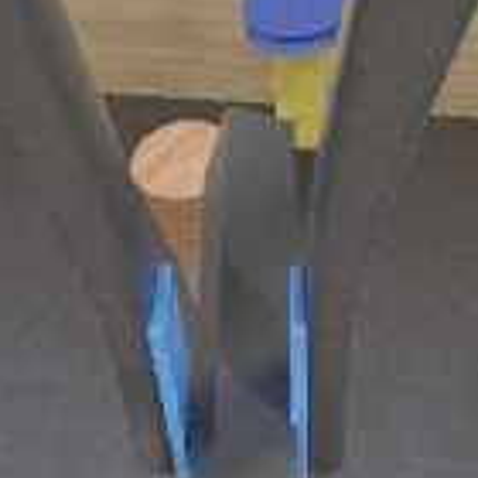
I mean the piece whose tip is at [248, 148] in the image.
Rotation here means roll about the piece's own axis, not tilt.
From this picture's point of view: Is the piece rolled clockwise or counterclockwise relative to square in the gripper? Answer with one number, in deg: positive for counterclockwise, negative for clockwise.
-19
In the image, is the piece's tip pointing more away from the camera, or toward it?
Away
